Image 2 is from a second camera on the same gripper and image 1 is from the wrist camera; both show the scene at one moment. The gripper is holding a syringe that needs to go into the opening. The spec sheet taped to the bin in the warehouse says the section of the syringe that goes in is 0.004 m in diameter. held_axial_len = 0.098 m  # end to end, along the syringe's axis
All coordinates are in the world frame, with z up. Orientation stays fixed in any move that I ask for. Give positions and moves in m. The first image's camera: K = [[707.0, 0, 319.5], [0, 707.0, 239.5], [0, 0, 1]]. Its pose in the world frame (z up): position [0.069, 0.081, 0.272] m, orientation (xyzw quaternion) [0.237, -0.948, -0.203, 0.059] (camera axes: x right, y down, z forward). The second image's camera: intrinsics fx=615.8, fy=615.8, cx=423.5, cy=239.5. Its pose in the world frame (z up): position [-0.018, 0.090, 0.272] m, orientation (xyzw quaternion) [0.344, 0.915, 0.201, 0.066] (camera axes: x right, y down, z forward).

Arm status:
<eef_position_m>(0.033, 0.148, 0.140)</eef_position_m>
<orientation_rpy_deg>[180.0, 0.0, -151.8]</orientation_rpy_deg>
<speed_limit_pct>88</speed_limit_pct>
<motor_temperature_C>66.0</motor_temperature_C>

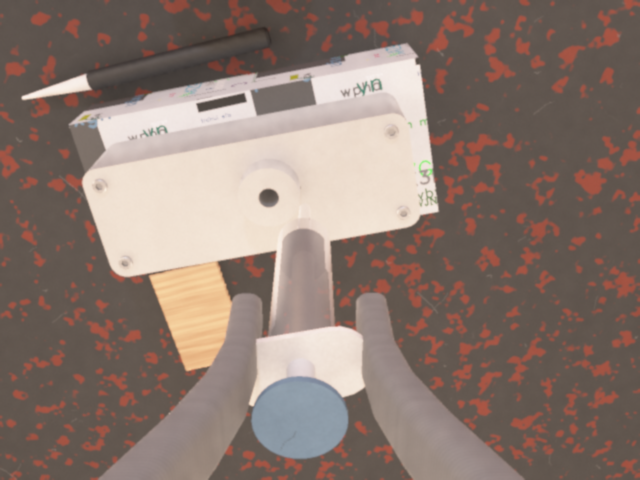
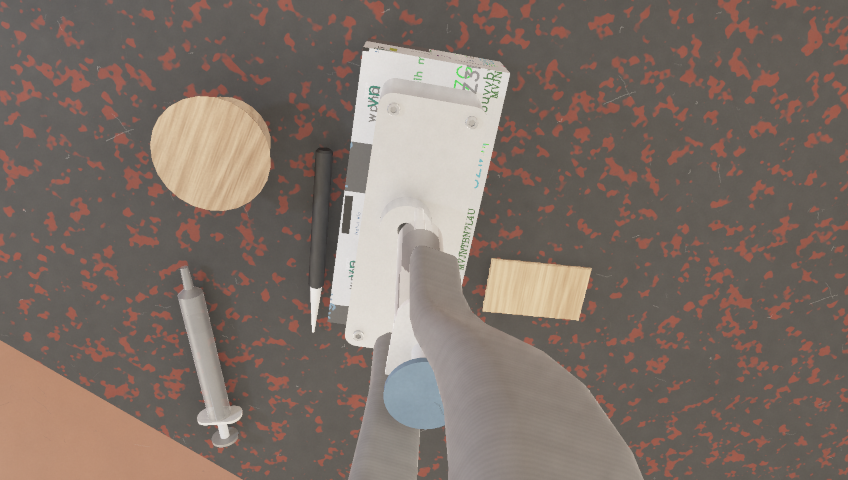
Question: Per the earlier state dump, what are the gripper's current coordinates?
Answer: (0.033, 0.148, 0.140)

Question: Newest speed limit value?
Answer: 88%
